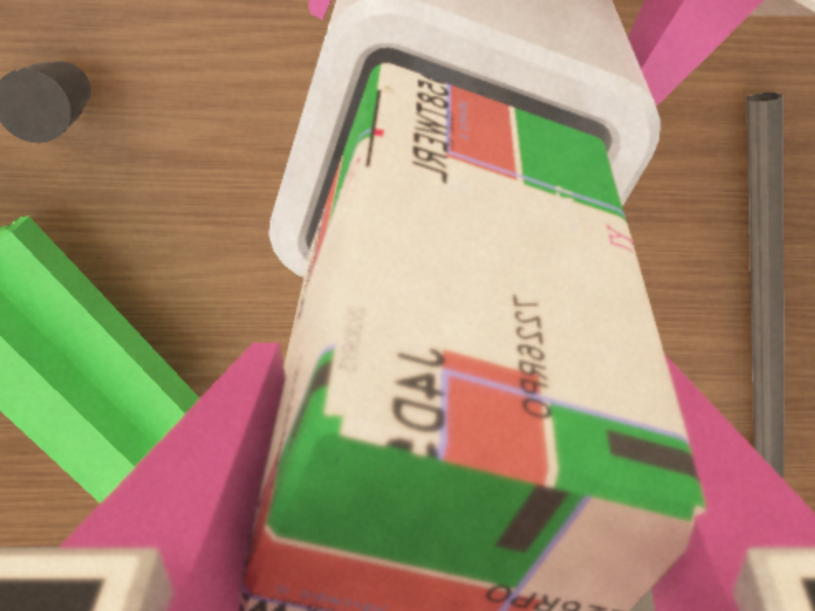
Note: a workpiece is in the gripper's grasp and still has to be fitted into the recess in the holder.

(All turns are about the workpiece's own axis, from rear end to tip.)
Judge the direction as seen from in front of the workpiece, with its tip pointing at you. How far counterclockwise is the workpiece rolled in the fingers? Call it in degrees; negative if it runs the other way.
+21

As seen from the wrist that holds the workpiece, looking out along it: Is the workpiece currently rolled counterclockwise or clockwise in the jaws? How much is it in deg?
clockwise, 21°
